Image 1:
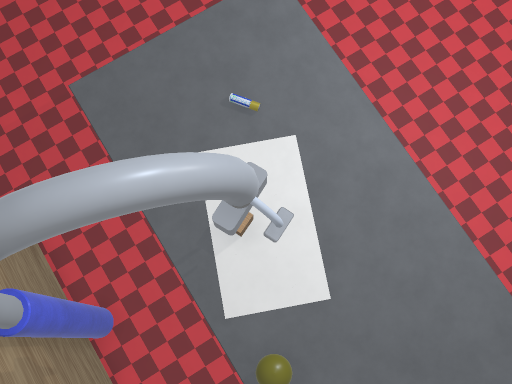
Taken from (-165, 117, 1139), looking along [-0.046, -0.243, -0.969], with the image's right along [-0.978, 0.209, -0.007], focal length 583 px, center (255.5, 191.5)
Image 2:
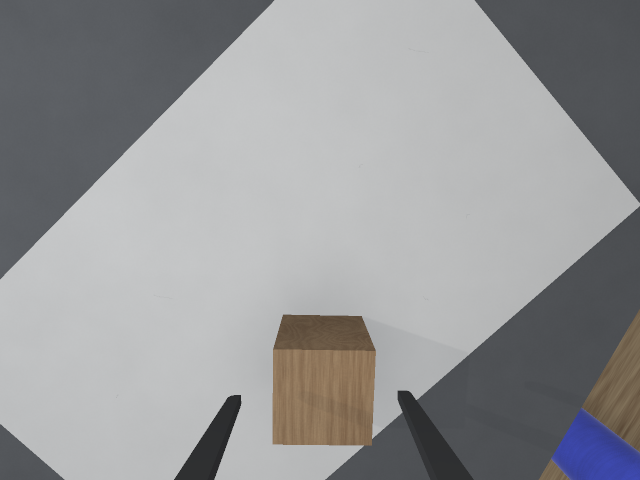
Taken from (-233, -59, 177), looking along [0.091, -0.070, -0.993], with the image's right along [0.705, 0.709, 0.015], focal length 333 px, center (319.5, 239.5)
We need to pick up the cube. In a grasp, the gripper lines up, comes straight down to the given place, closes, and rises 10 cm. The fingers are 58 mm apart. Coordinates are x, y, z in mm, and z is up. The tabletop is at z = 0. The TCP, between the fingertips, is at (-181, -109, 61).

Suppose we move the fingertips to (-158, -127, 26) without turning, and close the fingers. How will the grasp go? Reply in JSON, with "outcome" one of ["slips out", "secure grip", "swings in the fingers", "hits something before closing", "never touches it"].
{"outcome": "secure grip"}

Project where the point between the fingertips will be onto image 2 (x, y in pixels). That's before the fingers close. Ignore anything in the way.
(325, 411)

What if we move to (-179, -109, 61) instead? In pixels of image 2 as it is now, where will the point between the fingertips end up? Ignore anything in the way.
(324, 401)

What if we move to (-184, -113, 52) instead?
(306, 386)
